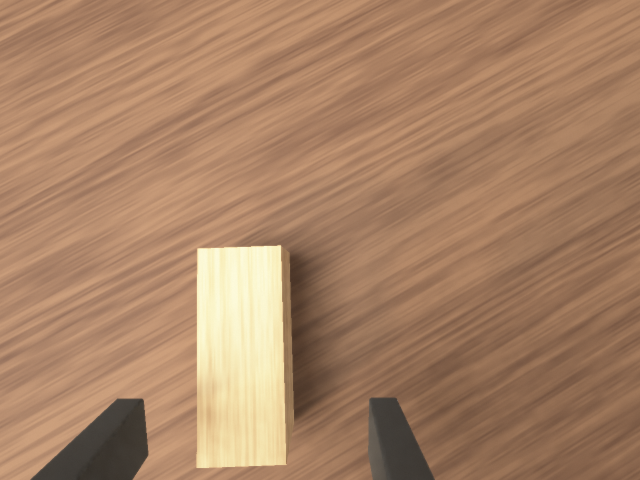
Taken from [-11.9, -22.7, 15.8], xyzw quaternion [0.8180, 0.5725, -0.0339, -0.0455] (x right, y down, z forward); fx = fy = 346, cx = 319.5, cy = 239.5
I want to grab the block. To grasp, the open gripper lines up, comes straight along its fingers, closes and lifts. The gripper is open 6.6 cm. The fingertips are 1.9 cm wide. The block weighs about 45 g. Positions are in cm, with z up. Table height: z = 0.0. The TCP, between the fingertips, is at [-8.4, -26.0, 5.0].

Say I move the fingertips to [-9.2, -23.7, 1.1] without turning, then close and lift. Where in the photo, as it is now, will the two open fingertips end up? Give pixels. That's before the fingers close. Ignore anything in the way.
[241, 350] and [401, 349]

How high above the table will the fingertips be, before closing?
1.1 cm

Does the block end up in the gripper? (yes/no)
no

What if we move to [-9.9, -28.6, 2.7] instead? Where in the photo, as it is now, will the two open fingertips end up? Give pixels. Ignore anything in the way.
[97, 388] and [278, 387]
